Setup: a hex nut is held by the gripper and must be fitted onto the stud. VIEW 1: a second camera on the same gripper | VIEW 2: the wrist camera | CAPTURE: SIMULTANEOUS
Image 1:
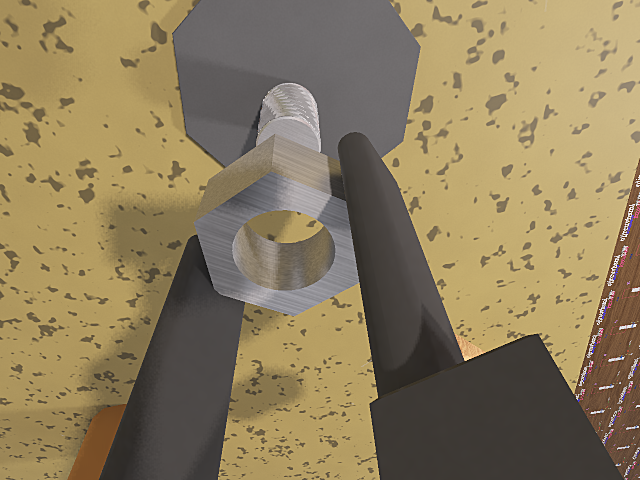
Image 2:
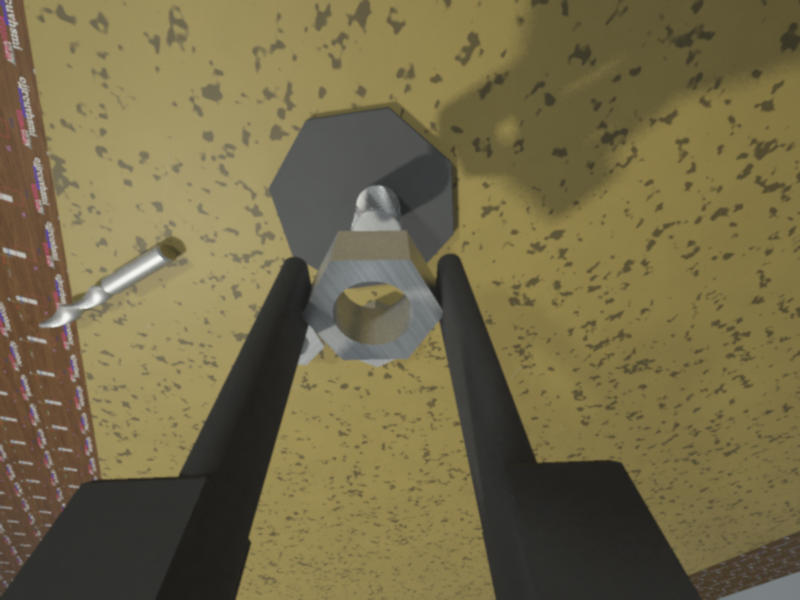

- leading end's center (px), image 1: [286, 207]
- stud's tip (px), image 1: [288, 148]
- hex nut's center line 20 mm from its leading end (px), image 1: [284, 252]
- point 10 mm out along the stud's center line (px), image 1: [287, 161]
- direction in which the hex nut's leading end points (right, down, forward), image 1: [-0.05, -0.60, 0.80]
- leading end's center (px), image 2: [374, 280]
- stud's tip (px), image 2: [376, 235]
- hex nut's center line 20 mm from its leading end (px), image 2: [373, 314]
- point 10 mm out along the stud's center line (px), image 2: [376, 244]
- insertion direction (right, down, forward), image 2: [-0.04, -0.57, 0.82]
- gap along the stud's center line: 39 mm
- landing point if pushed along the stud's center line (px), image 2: [376, 235]
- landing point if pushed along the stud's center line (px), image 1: [288, 148]

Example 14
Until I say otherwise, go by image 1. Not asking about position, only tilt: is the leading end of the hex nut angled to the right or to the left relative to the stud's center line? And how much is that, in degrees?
0°

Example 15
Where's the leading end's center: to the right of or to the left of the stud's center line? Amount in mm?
0 mm
